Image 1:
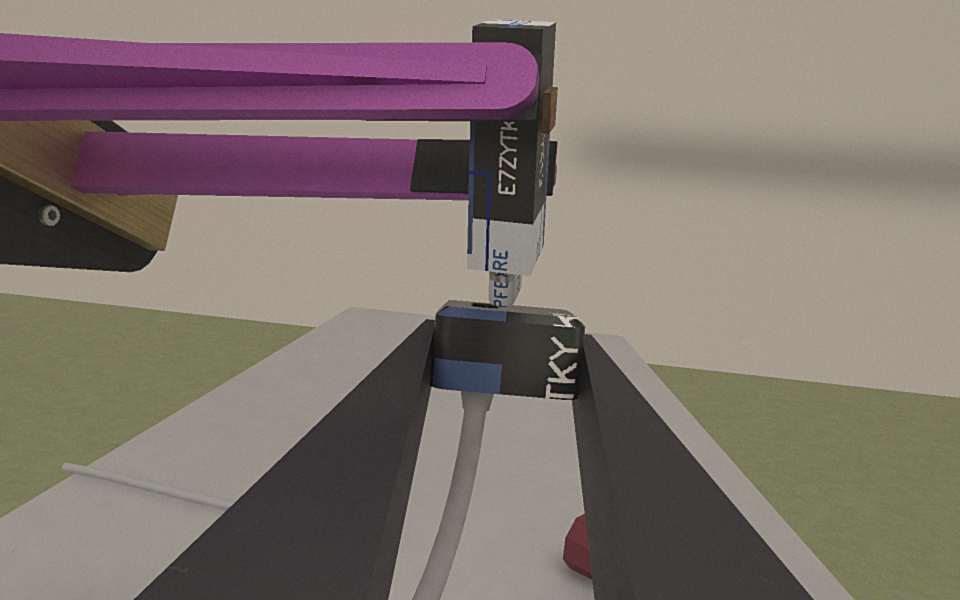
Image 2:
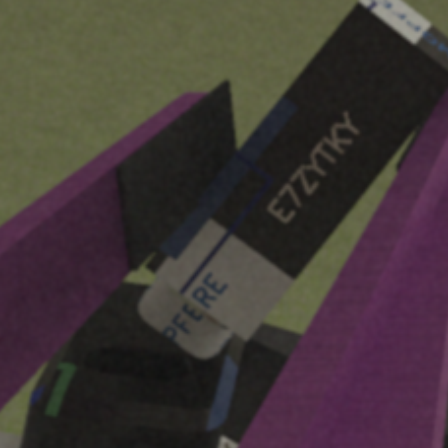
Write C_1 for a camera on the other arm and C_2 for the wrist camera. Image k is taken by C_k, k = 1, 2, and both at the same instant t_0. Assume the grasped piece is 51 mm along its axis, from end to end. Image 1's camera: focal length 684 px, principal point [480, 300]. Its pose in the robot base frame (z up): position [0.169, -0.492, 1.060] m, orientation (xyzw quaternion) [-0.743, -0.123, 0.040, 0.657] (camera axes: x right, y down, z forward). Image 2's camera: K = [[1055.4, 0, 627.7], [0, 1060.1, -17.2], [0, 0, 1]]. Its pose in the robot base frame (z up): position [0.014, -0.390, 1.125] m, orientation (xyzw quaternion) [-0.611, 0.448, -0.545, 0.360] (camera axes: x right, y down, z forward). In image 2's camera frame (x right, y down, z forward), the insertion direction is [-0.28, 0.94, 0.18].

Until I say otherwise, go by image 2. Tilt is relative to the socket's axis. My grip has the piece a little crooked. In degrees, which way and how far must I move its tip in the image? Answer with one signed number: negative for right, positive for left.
-22°
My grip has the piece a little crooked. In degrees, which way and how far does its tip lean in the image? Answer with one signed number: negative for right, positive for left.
22°
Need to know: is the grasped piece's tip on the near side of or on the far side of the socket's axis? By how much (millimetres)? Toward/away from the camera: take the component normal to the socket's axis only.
far side, 3.6 mm
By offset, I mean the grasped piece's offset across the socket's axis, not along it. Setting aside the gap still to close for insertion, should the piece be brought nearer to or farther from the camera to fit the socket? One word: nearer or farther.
nearer
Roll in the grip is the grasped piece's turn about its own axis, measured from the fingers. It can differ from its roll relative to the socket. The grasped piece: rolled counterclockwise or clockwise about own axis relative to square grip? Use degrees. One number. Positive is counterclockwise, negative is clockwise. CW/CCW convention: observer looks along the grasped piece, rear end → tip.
2
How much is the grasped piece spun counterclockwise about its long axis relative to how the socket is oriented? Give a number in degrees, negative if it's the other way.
-13
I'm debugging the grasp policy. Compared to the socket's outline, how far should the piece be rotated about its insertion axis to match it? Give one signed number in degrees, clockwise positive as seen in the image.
-13°
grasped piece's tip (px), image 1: [505, 294]
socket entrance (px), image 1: [485, 305]
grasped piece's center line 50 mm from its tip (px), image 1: [515, 32]
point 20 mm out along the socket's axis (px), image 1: [493, 209]
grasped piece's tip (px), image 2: [177, 328]
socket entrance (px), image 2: [137, 361]
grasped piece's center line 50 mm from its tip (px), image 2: [411, 36]
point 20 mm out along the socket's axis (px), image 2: [170, 218]
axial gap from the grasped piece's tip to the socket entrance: 2.9 mm
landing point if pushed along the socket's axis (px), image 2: [172, 348]
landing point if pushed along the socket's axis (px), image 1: [504, 308]
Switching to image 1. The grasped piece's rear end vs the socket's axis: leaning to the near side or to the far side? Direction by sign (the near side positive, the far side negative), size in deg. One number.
23
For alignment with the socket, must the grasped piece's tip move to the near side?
no
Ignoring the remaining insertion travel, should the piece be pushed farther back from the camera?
Yes.
